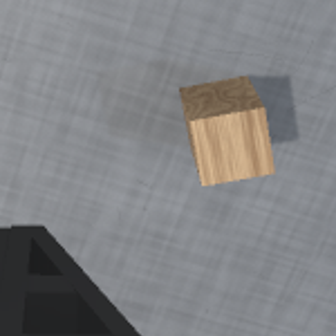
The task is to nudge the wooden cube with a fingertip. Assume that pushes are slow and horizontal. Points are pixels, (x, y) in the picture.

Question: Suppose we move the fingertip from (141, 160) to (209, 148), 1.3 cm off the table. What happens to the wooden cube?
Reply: It slides, and turns counterclockwise by about 35° (seen from above).
